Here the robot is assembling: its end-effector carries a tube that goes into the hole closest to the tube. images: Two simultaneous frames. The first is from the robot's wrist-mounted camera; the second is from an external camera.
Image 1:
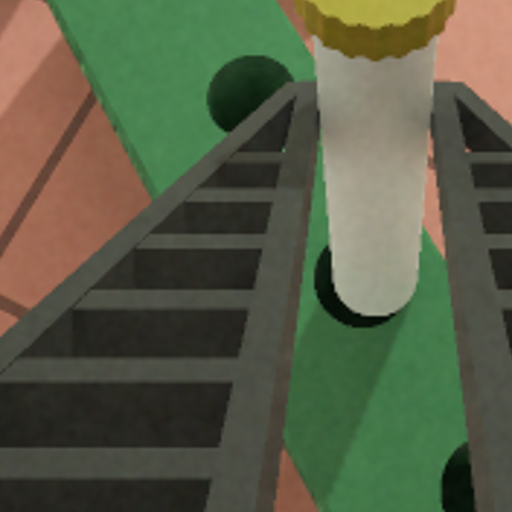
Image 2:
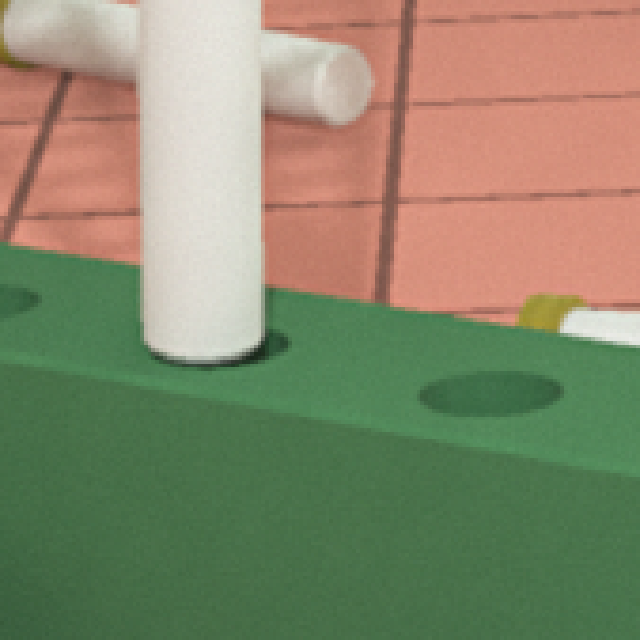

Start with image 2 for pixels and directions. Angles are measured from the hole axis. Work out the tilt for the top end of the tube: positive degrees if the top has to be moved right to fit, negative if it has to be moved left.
-3°

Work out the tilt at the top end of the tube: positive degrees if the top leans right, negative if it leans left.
+3°

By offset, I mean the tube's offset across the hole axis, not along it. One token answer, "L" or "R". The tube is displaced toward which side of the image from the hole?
L

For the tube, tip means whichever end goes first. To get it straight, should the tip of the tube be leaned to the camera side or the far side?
Lean it 5° to the camera side.
